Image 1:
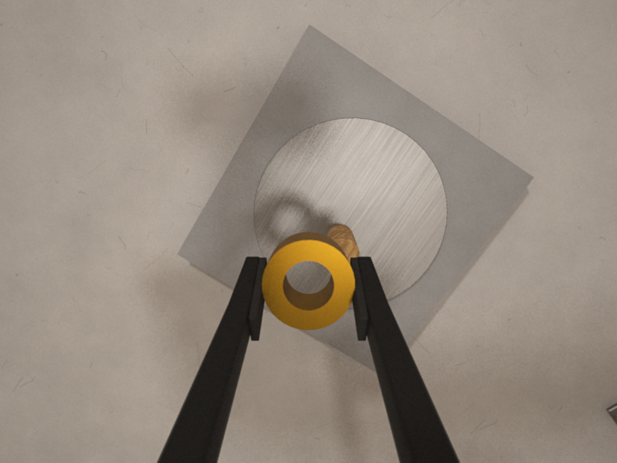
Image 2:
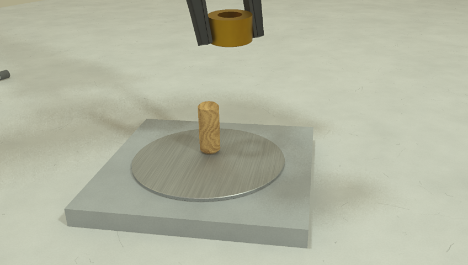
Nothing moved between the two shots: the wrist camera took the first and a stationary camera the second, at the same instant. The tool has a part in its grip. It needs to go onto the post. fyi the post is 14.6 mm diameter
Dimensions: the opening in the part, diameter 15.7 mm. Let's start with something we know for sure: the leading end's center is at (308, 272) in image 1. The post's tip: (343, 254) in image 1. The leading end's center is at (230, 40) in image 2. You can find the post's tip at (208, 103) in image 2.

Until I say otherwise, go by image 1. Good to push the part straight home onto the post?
Not yet. Swing the part's tail end 4 deg to the far side, pivoting on its leading end. Move the part 14.5 mm right and 7.2 mm to the far side. Then push it straight on.

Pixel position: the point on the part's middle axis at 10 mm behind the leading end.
(308, 279)

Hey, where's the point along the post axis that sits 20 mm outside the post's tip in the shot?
(346, 268)

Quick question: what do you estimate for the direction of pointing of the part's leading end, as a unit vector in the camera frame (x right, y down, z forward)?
[0.00, -0.15, 0.99]

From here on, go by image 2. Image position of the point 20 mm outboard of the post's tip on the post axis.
(206, 75)

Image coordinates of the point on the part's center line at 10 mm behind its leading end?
(230, 25)

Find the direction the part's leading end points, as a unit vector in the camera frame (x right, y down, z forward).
[0.02, 0.88, 0.47]

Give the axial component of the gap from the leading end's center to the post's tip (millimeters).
43.3

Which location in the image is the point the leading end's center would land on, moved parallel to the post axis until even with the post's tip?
(231, 103)

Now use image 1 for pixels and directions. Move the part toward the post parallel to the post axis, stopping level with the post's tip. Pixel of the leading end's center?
(311, 241)
